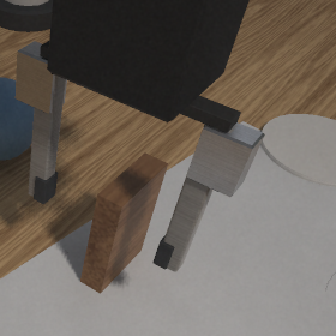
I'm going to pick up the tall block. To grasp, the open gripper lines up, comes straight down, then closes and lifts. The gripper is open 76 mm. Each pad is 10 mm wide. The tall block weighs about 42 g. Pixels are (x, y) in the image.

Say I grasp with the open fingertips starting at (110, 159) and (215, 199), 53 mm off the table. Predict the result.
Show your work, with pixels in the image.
Way in: clear.
Between the pads: nothing. They close 8 mm to the side of it.
Answer: The fingers miss it, and close on air.
